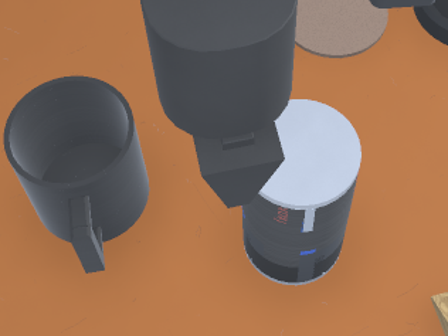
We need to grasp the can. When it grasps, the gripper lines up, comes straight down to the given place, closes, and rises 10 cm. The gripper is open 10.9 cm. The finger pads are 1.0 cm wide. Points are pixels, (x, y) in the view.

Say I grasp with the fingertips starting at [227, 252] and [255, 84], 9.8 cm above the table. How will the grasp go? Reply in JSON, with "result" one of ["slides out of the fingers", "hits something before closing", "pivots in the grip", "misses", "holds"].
{"result": "slides out of the fingers"}
